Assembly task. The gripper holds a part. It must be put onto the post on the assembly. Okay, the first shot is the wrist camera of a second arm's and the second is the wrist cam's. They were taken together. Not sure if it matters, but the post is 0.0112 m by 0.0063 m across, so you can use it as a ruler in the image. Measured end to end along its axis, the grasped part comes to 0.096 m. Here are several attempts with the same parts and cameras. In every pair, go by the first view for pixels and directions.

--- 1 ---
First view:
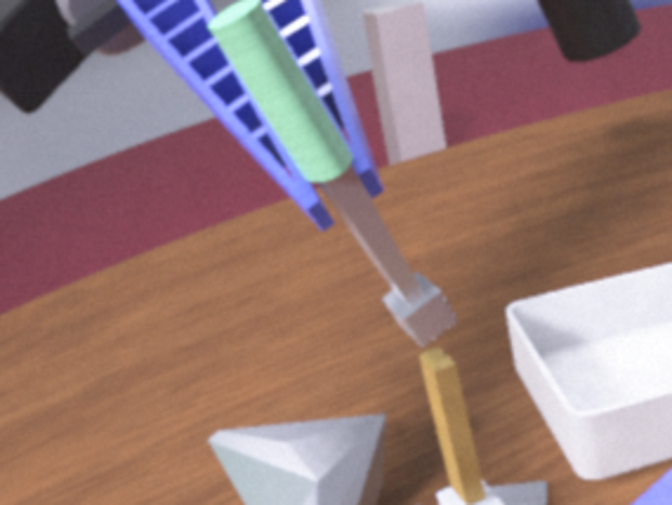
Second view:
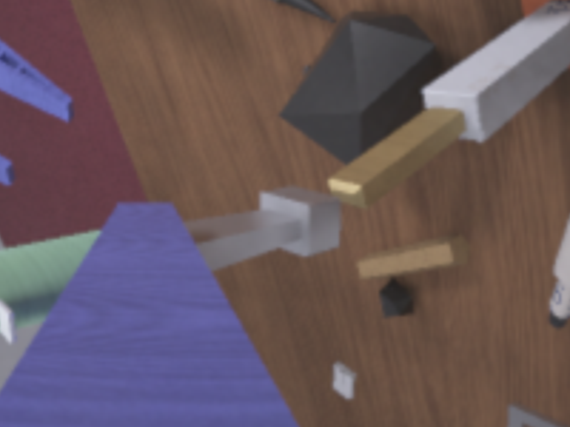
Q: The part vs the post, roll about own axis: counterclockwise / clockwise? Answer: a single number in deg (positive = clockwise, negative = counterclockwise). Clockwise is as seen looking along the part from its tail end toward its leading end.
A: 0
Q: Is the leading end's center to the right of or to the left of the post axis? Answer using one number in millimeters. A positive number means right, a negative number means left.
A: 0.0
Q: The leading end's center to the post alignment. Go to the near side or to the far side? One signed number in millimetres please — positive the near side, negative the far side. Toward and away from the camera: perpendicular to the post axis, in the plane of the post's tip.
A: -0.1
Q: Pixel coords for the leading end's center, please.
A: [429, 323]

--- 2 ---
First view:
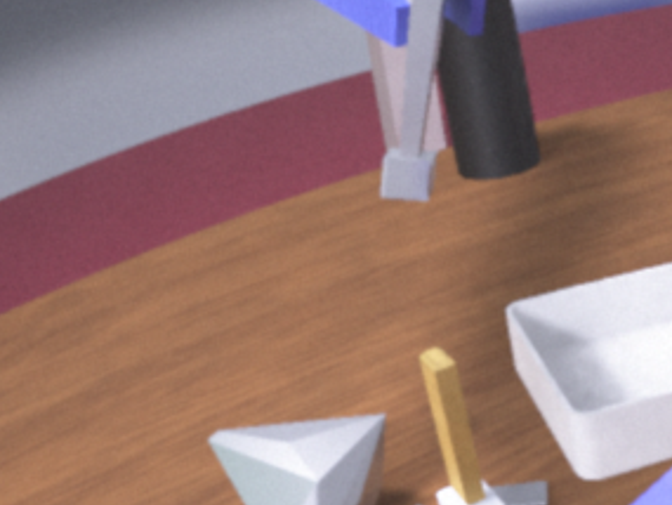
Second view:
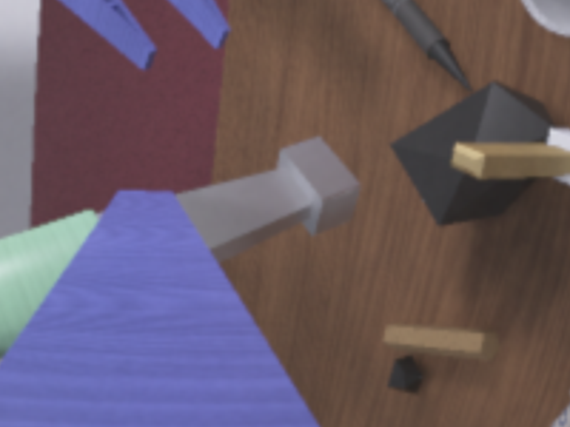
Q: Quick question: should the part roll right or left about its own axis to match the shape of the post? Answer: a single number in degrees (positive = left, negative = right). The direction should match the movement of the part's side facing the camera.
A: -26
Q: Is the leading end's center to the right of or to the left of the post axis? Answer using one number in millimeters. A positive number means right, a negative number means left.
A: +1.3
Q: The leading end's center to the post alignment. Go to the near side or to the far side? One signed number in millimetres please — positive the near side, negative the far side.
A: +4.5
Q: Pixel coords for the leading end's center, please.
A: [407, 193]

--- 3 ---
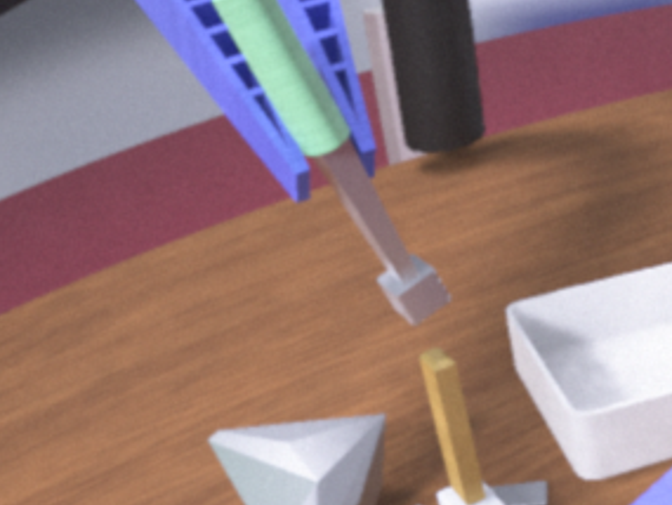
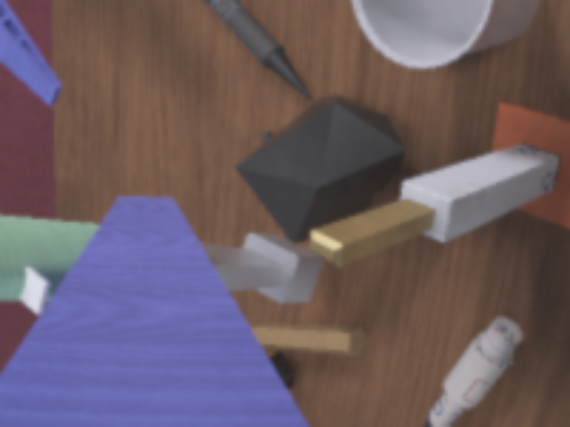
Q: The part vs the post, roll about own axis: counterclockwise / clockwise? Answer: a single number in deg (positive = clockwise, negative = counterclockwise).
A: -1
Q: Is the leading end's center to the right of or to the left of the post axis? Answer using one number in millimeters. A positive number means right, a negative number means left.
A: -0.6
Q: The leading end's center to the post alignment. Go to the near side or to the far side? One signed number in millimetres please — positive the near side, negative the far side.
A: +2.7
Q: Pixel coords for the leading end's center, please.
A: [422, 304]
